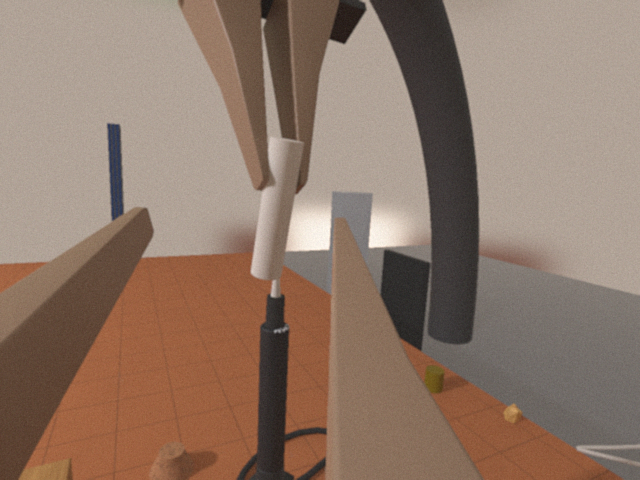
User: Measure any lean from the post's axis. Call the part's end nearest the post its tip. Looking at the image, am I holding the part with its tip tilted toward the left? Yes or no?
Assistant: Yes
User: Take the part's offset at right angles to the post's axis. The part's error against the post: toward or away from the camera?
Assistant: Toward
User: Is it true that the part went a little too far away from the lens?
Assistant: No
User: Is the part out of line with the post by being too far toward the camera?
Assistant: Yes
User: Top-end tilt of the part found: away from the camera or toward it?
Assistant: The top end is tilted 7.9° toward the camera.
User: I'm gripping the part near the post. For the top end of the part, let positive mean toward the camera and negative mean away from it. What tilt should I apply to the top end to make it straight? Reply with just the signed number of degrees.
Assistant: -7.9
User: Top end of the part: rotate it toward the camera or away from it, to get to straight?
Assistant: Away
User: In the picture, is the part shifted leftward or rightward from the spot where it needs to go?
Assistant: It's shifted leftward.
